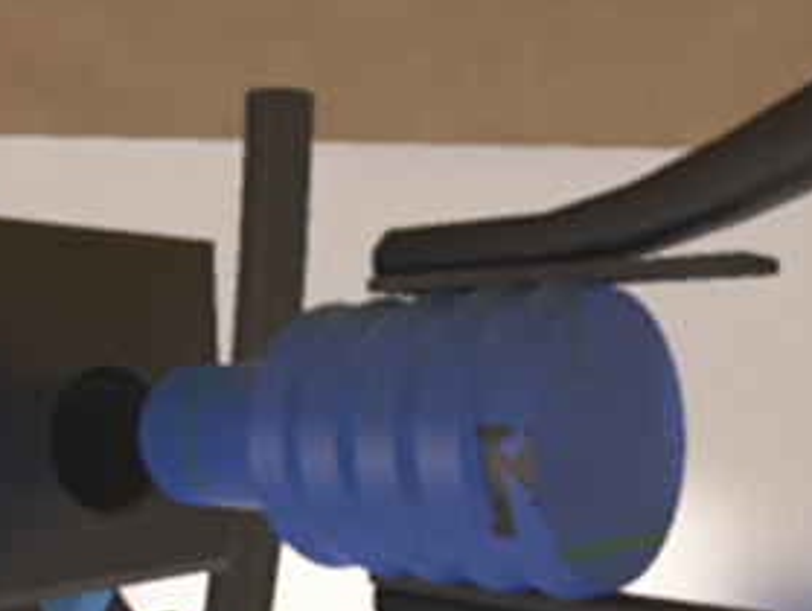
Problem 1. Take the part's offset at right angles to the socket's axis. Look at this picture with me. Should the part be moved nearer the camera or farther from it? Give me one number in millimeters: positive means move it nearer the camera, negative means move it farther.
+3.1 mm

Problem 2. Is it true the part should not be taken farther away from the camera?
Yes

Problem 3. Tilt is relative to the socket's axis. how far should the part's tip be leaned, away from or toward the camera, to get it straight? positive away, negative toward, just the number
-2°

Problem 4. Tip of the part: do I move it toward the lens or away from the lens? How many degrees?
Toward the lens, 2°

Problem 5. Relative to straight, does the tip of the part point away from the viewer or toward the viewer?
away
